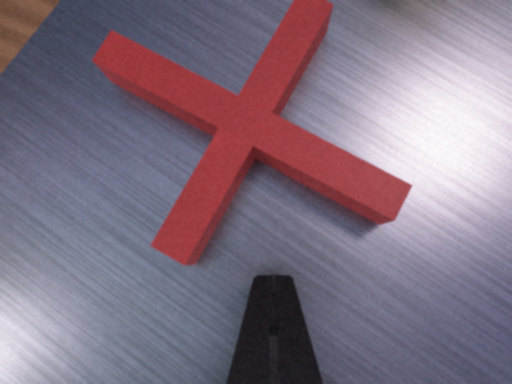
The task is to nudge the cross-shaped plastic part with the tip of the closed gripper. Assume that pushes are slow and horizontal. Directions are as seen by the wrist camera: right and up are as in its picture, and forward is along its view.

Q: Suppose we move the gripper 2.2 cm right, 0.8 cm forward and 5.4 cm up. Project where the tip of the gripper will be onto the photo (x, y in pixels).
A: (332, 130)

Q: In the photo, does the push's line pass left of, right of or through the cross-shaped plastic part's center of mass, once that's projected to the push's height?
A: Right of it

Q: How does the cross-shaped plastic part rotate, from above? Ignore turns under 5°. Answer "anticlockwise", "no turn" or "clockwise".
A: anticlockwise

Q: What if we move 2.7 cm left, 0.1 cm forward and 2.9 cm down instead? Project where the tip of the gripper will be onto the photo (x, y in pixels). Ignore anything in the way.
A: (195, 359)
